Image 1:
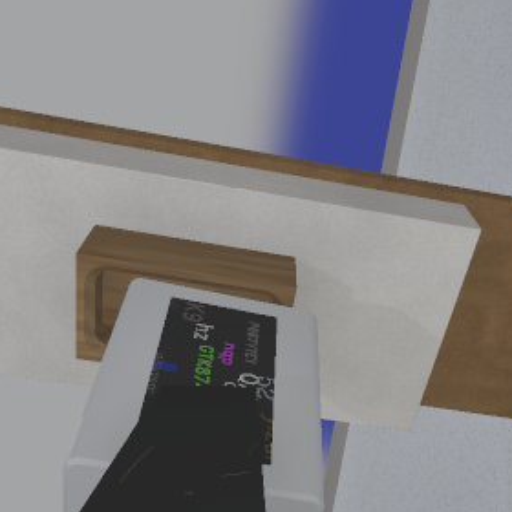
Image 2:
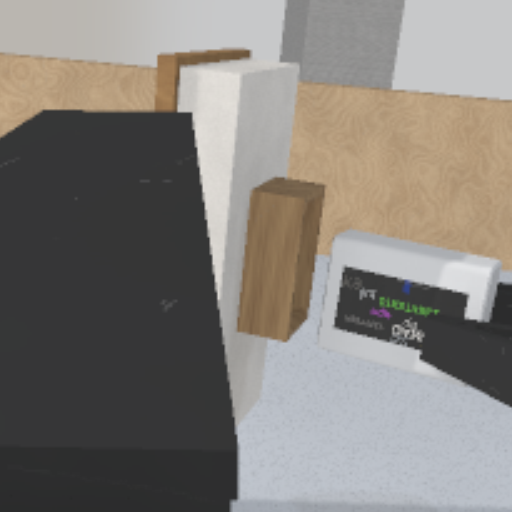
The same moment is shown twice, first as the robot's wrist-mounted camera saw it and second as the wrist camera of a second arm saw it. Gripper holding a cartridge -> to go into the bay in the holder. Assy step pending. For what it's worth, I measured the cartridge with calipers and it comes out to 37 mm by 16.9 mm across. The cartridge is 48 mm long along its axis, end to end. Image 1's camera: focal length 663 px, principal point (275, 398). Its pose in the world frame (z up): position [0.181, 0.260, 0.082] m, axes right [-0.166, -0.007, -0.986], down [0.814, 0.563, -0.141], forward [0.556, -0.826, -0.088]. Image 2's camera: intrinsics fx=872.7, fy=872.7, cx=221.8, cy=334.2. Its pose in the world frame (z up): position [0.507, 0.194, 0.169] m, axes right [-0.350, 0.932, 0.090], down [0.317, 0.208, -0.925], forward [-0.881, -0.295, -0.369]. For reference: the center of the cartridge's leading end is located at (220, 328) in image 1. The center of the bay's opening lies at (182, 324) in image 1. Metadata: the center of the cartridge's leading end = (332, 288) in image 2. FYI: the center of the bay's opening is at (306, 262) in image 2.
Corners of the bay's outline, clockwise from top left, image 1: (93, 272), (277, 300), (263, 372), (92, 347)
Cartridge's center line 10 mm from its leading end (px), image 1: (215, 358)
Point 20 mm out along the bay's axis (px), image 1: (169, 374)
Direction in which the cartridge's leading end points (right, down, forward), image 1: [0.03, -0.66, 0.75]
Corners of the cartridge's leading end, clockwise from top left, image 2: (333, 237), (349, 229), (332, 334), (315, 346)
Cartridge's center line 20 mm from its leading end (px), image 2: (393, 302)
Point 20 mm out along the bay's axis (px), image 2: (369, 274)
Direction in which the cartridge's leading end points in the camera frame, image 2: [-0.88, -0.24, 0.40]
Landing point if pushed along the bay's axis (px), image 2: (307, 283)
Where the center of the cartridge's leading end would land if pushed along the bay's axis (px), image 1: (223, 309)
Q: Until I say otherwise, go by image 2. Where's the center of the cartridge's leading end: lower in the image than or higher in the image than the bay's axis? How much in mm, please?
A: 6 mm lower
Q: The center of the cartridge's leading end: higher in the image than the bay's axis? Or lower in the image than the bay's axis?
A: Lower
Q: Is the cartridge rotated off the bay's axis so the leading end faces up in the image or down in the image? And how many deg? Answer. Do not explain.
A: 2° up
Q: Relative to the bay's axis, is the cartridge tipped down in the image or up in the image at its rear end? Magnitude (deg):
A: 2° down
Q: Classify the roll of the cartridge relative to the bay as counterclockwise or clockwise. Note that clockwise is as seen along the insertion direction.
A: Clockwise
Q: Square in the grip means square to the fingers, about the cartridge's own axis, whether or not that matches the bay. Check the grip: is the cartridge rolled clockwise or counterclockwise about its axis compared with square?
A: Clockwise
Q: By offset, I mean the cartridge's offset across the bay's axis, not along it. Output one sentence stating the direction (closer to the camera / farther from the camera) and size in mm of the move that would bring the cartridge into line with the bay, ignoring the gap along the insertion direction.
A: Move it 7 mm closer to the camera.
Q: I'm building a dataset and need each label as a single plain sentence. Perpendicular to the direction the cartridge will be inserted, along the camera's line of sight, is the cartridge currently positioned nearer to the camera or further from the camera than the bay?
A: It is positioned further from the camera.
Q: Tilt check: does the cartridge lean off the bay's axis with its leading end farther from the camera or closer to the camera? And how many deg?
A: 6° farther
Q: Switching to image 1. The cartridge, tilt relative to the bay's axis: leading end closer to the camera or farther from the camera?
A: Closer
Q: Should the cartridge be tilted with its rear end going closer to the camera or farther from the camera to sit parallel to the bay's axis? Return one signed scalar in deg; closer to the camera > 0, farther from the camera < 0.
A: 7
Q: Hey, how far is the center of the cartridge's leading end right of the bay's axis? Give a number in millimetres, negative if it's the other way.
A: 8
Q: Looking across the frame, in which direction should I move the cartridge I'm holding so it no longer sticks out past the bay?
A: To the left.
